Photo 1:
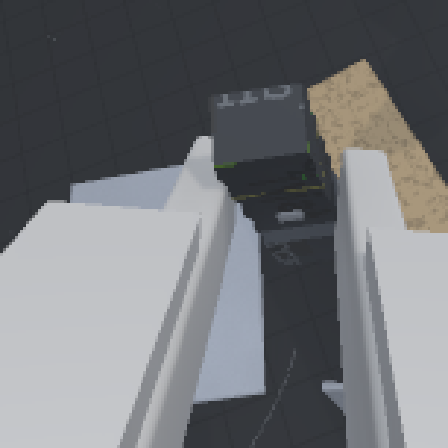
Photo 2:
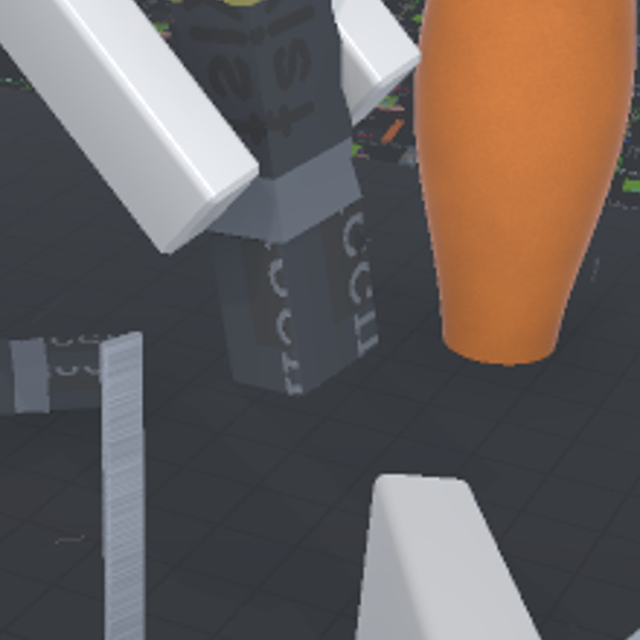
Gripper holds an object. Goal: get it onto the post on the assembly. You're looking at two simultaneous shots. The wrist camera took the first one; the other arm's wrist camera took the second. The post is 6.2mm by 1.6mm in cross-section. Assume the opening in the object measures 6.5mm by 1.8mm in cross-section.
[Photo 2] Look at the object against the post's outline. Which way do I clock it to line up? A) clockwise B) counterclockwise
A

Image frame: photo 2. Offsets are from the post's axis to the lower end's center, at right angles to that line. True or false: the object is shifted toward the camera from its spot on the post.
True

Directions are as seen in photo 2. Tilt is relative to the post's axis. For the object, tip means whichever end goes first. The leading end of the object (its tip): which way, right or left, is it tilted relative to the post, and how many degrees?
Right, 10°

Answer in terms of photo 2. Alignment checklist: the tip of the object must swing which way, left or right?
left

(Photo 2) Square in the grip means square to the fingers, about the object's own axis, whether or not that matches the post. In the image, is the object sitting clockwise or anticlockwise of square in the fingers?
anticlockwise

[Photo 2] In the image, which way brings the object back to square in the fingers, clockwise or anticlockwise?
clockwise

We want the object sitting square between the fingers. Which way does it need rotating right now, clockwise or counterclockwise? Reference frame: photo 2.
It needs rotating clockwise, by 10°.

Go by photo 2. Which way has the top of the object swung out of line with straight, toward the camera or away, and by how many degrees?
Away from the camera, 2°

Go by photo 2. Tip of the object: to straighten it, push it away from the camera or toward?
Away

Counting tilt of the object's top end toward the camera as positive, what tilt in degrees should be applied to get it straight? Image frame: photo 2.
2°

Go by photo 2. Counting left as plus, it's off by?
-22.9 mm

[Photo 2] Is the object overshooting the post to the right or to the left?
right

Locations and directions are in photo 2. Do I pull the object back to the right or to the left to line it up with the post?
left
